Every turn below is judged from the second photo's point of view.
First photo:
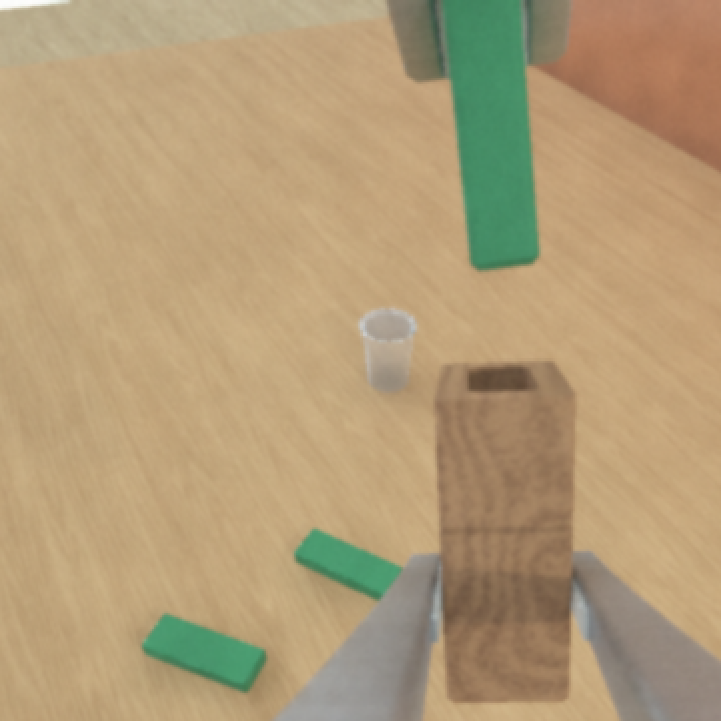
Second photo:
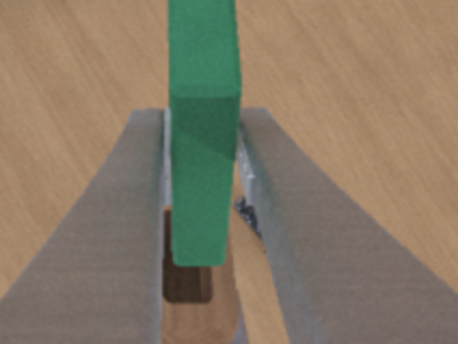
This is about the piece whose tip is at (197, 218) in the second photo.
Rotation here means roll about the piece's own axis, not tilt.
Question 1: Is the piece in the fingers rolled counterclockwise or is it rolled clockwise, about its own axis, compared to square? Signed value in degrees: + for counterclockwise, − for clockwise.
0
